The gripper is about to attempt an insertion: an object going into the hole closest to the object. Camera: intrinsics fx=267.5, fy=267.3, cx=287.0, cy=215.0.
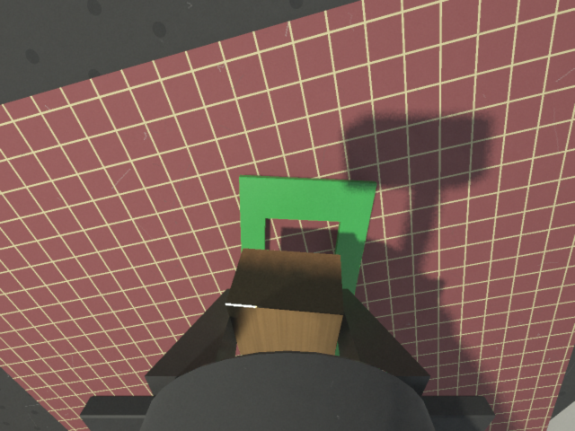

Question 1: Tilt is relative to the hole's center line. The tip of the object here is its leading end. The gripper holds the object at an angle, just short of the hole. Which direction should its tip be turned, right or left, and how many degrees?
Left, 6.6 degrees

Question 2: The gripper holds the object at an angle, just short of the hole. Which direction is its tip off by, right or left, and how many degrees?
Right, 6.6 degrees

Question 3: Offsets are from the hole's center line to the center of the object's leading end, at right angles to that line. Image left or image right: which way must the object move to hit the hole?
Image right

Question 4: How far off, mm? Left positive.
5.7 mm

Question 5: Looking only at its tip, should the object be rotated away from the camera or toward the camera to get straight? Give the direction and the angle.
Away from the camera, 14.2°

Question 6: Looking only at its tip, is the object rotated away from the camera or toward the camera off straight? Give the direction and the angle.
Toward the camera, 14.2°

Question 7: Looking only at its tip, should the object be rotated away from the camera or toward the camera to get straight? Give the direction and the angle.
Away from the camera, 14.2°

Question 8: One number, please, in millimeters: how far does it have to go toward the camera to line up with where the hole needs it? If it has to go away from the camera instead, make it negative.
-5.5 mm

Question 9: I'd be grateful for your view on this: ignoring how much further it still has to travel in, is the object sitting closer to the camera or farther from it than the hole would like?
closer

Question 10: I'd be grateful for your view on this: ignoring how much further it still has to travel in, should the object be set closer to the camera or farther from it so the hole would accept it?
farther

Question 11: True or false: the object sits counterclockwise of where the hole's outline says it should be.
True.

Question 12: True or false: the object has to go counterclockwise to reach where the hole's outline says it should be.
False.
